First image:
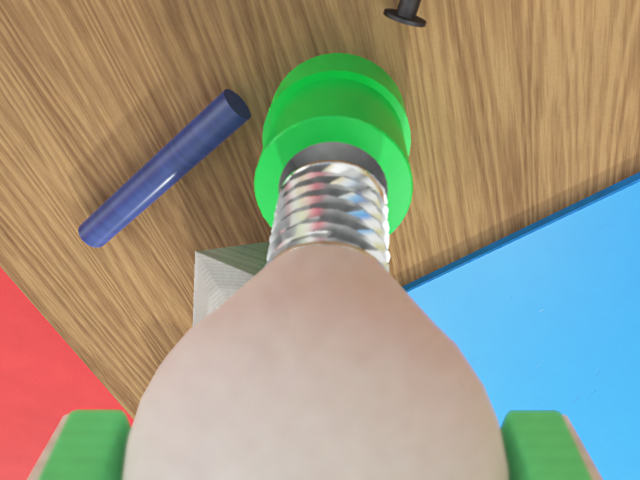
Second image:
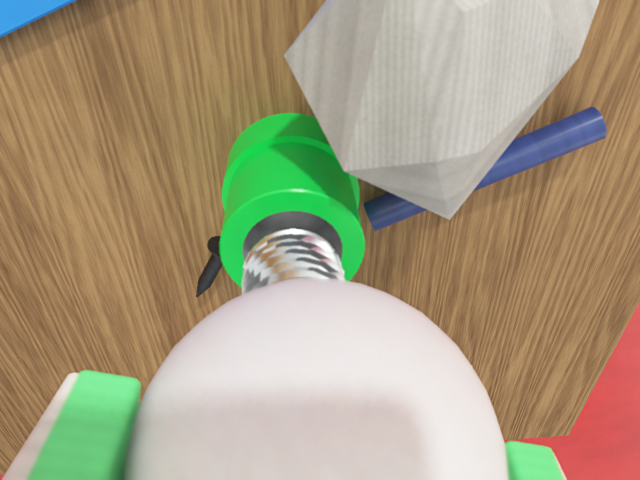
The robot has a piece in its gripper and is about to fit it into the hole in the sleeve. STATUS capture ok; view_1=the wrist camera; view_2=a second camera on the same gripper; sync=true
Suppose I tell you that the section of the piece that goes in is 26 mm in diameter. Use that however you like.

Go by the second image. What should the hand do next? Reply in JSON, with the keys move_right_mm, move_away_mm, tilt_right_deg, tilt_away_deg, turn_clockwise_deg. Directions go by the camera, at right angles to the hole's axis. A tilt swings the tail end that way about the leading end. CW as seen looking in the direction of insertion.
{"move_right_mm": 0.3, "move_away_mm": -1.3, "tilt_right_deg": -3, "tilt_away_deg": 11, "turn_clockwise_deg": 0}
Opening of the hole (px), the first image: [332, 192]
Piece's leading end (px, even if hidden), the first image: [332, 200]
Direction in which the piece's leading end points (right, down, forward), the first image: [0.06, -0.73, 0.68]
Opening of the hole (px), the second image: [292, 252]
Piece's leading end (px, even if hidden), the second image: [292, 270]
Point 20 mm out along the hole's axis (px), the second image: [294, 304]
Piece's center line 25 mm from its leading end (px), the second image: [299, 327]
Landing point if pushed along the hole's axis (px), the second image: [291, 256]
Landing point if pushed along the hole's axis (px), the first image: [332, 187]
